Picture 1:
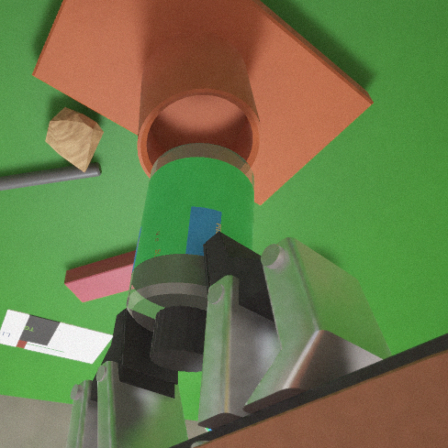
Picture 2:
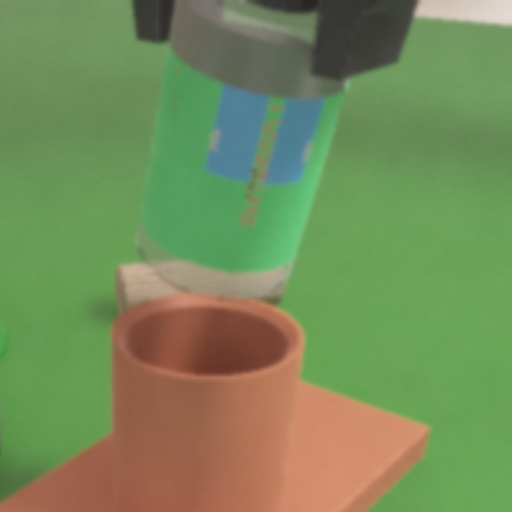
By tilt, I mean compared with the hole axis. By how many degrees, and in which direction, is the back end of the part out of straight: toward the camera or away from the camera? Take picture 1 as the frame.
8°, away from the camera
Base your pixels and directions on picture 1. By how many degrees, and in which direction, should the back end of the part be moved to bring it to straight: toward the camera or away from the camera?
8°, toward the camera
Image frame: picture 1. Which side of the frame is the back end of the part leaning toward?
Left
